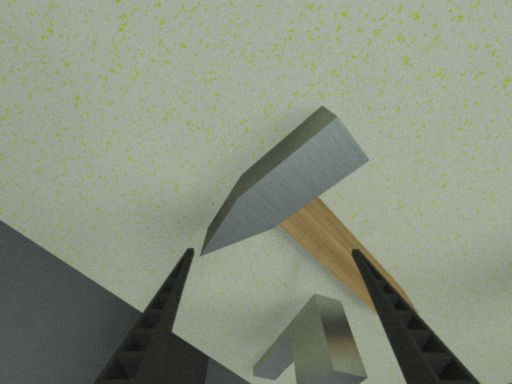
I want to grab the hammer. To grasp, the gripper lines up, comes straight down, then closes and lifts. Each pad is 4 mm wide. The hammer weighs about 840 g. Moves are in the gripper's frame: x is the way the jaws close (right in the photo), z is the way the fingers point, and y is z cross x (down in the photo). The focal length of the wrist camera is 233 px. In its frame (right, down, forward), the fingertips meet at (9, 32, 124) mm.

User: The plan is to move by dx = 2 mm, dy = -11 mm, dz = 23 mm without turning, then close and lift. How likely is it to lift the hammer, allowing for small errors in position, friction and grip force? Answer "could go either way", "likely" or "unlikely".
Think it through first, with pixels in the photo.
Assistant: Open fingertips: (204, 209) and (345, 210)
Their height above the table: 36 mm
Way in: clear.
Between the pads: nothing. They close 4 mm short of it.
Answer: unlikely

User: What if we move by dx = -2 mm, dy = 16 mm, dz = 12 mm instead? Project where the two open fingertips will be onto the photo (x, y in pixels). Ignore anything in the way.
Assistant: (198, 256) and (336, 257)

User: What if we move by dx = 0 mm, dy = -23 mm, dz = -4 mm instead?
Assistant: (186, 220) and (365, 221)

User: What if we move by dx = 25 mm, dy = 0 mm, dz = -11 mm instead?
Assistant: (239, 266) and (409, 267)

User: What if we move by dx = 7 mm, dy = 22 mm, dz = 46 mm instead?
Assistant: (221, 229) and (333, 230)
